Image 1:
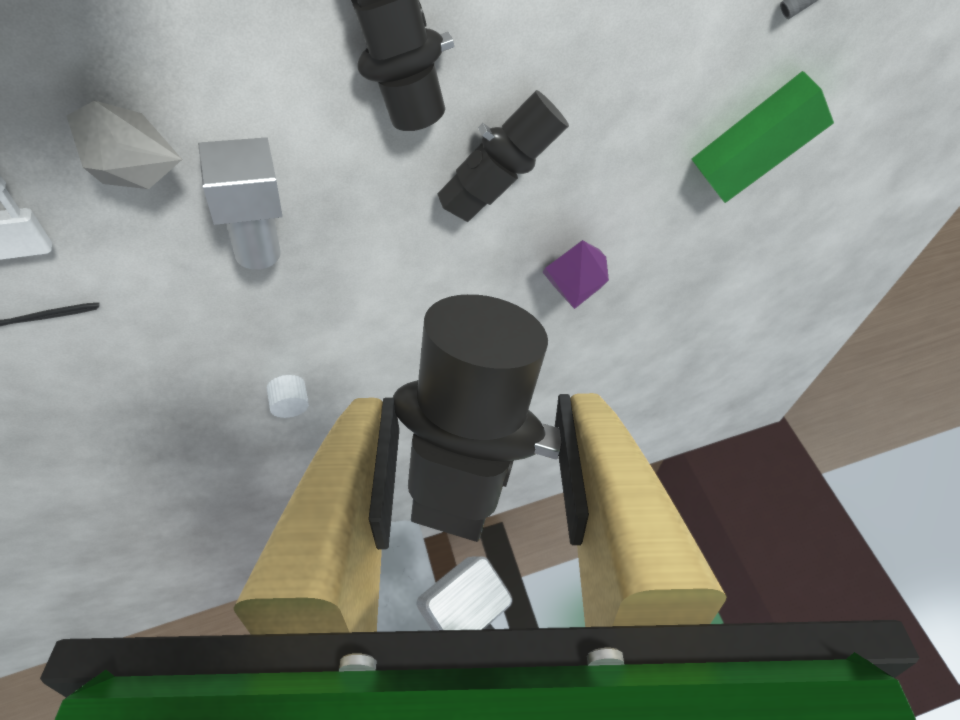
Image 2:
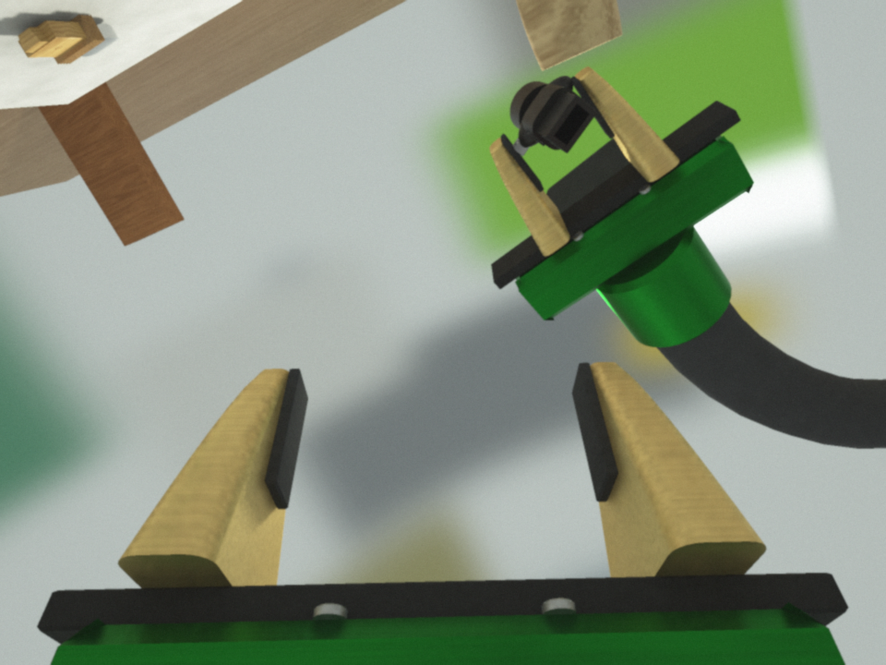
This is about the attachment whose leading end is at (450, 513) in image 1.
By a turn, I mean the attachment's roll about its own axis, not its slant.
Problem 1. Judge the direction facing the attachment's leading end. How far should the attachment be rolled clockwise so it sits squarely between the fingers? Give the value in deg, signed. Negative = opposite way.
16
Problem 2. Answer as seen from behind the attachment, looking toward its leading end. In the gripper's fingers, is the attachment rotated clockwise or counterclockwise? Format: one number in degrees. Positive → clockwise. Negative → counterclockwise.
16
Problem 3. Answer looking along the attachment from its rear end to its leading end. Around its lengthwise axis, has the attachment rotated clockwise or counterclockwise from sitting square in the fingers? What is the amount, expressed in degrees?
16° clockwise
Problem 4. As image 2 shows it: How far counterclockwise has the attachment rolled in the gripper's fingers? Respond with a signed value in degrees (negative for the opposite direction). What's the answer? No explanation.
16
